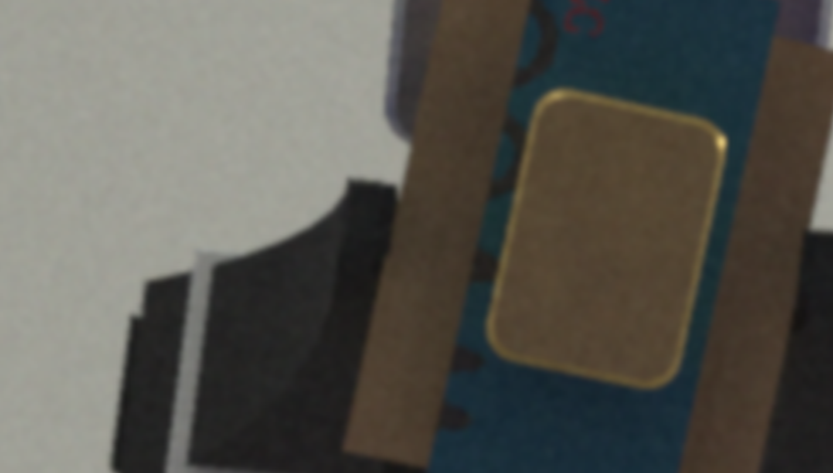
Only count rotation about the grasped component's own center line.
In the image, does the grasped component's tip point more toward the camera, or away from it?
Toward
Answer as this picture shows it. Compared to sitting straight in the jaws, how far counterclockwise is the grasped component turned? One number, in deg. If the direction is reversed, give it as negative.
-6
